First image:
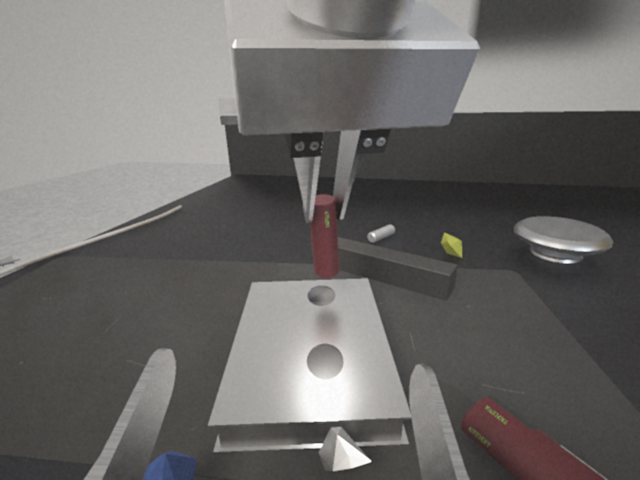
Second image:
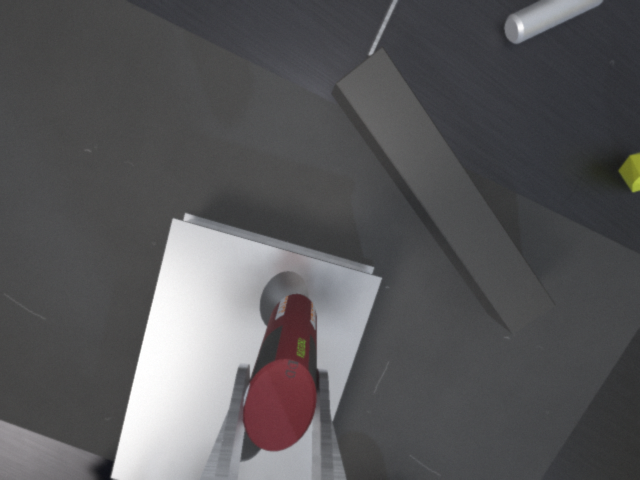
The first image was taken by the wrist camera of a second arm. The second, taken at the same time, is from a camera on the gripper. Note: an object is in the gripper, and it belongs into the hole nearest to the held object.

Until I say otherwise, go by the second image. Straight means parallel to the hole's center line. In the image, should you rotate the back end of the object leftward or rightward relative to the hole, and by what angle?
Rightward, 3°
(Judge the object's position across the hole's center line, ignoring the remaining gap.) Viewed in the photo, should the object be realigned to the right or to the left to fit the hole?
Left
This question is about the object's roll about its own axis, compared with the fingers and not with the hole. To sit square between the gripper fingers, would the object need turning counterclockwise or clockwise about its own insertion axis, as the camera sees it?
Counterclockwise
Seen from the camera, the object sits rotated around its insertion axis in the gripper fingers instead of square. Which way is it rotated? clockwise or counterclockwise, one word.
clockwise
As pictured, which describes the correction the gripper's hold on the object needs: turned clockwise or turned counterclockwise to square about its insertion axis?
It needs to be turned counterclockwise.
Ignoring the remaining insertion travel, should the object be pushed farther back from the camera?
No.
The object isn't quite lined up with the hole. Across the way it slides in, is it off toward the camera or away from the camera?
away
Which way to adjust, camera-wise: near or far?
Near.
